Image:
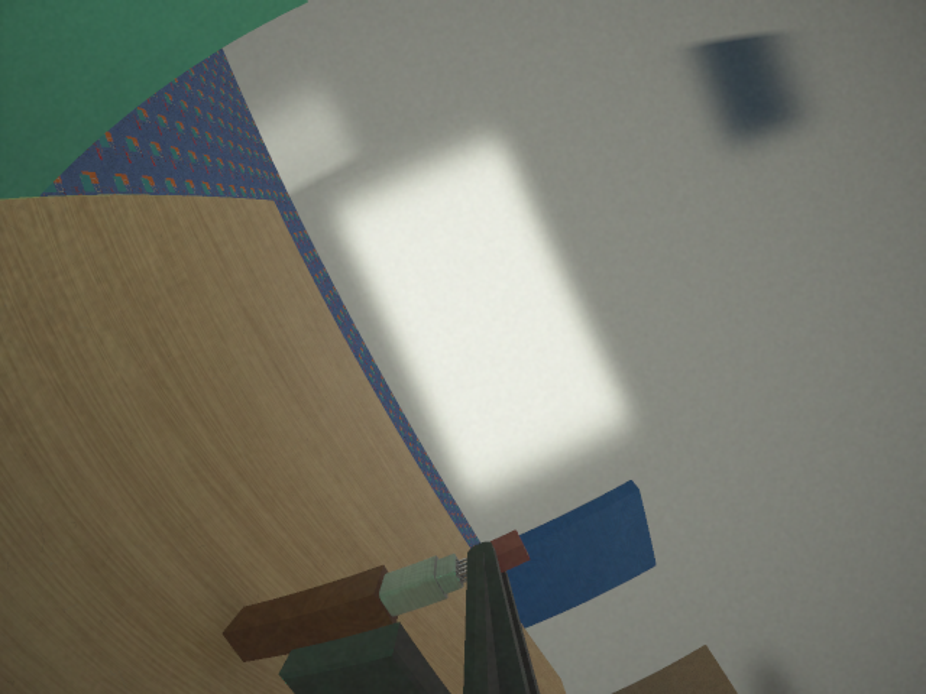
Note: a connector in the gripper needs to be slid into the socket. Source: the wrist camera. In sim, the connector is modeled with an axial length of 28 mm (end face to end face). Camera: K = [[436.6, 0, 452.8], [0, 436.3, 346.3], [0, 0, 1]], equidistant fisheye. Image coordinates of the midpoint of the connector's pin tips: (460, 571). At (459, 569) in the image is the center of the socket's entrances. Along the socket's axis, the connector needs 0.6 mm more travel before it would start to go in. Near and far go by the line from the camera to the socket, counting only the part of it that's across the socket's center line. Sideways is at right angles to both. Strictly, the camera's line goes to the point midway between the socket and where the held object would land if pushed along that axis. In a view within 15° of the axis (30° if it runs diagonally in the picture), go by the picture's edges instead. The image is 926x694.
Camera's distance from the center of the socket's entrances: 18.6 cm
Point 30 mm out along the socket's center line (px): (526, 541)
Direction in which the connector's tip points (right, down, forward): [-0.91, 0.42, -0.05]
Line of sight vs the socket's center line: 78°
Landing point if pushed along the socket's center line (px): (459, 572)
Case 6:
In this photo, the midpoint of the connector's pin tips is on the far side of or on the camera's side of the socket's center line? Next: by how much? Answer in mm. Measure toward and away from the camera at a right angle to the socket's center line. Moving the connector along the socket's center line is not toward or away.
Hard to tell from this view: somewhere between 10.0 mm to the camera's side and 2.0 mm to the far side. I'd look again from closer, or from another side.
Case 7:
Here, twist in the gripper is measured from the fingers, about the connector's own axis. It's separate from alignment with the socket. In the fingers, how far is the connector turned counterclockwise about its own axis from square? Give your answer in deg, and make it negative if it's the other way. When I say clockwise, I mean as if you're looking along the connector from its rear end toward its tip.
0
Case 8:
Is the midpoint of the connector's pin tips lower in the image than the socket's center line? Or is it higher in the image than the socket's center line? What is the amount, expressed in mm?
0.9 mm lower
